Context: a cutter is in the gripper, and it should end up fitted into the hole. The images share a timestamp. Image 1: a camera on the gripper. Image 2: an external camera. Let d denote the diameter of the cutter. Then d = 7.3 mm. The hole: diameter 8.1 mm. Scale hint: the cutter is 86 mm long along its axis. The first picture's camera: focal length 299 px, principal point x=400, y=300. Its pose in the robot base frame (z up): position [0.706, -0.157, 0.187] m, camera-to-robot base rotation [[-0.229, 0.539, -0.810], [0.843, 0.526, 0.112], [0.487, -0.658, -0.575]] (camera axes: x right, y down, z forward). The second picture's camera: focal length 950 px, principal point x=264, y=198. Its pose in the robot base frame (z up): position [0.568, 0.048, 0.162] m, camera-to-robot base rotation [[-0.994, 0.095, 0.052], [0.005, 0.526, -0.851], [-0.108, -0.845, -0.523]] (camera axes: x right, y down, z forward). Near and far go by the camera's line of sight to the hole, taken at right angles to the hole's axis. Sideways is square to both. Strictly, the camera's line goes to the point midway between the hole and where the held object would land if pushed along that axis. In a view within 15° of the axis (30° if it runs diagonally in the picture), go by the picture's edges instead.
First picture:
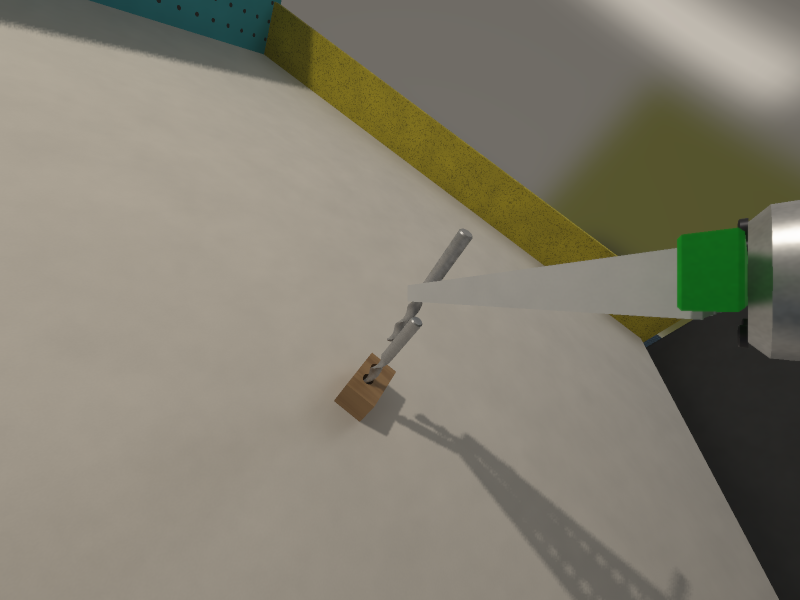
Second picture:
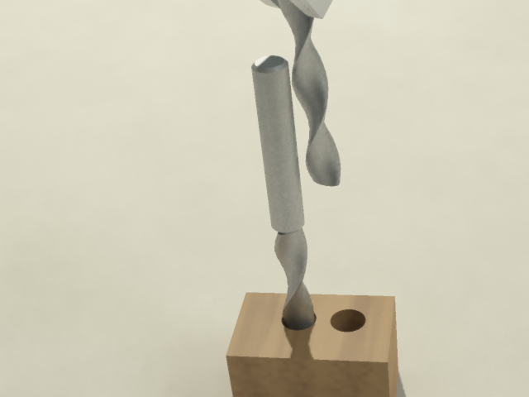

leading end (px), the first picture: x=391, y=339
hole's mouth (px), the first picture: x=375, y=368
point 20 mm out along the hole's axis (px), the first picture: x=388, y=353
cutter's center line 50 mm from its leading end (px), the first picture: x=429, y=286
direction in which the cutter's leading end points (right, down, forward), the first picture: [-0.42, 0.65, 0.63]
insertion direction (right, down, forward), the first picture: [-0.49, 0.66, 0.58]
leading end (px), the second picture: x=326, y=181
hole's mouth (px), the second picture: x=347, y=320
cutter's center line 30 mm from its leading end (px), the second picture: x=304, y=49
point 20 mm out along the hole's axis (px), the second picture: x=342, y=248
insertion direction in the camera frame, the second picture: [0.11, 0.85, 0.52]
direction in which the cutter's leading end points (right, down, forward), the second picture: [0.17, 0.87, 0.47]
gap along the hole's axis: 34.4 mm
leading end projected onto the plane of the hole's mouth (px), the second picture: x=336, y=307
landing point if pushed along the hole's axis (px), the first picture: x=368, y=367

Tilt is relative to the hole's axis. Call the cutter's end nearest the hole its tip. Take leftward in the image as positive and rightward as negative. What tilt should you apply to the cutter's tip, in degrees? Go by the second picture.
3.9°

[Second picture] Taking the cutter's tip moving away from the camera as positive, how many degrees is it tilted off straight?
-3.4°

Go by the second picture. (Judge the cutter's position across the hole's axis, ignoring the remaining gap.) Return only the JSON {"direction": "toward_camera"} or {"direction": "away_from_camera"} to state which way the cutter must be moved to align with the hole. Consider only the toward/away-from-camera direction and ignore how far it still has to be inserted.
{"direction": "toward_camera"}

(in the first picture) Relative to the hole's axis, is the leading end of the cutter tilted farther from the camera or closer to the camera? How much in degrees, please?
farther, 4.5°

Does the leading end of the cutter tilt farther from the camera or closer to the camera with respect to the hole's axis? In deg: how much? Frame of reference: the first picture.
farther, 4.5°

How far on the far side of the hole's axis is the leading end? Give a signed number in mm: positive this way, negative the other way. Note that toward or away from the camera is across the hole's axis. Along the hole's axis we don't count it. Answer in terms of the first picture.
-3.3
